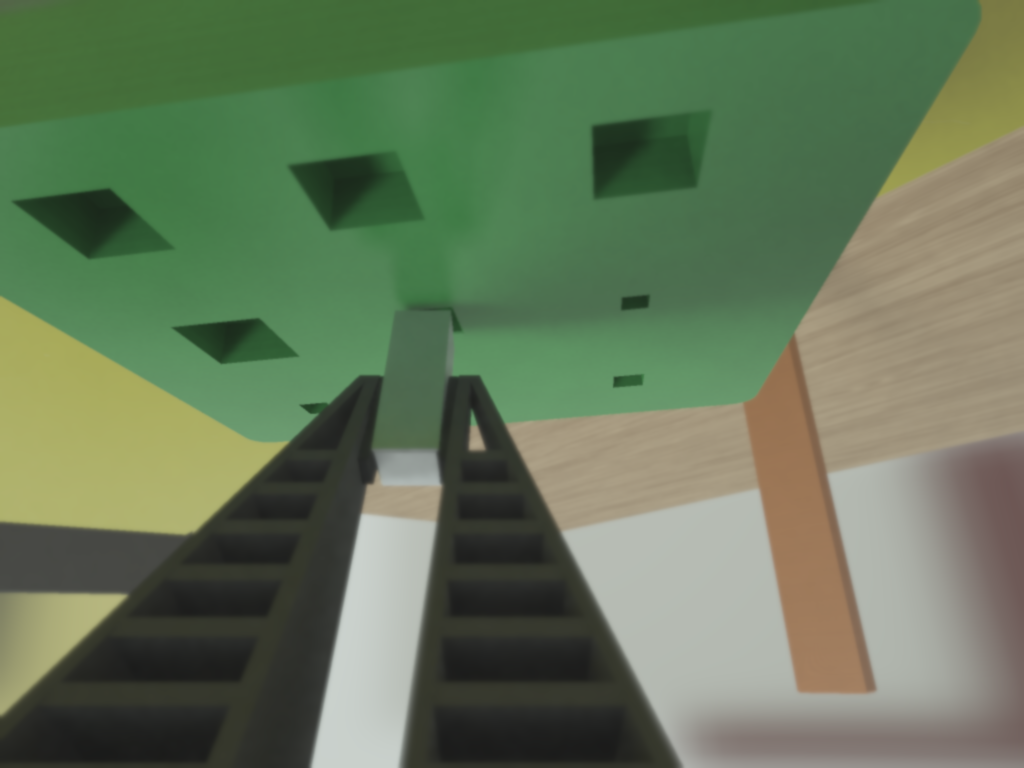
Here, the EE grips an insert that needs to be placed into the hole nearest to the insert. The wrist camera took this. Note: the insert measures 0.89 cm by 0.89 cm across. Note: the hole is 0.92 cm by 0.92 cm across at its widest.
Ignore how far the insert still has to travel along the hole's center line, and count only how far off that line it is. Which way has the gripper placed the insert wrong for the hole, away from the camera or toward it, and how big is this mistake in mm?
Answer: Toward the camera, 2.8 mm.

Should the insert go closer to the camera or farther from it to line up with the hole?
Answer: Farther

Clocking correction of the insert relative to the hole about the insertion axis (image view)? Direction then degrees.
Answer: CCW 8 deg

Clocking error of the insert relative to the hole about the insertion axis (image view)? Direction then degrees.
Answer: CW 8 deg

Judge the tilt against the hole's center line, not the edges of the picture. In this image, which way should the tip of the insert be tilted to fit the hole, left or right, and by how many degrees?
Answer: Left, 4 degrees

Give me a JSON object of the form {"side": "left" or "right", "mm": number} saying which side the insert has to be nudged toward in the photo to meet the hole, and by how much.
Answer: {"side": "right", "mm": 0.8}

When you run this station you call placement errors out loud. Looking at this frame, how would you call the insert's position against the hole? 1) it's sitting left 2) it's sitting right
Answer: 1

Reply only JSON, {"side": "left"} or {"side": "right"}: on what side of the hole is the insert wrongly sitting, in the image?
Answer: {"side": "left"}

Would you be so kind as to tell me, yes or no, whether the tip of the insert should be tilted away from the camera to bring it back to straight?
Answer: No

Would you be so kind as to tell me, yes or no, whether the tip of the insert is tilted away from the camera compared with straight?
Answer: Yes

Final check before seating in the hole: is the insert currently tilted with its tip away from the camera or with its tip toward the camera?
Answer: It is tilted with its tip 18° away from the camera.
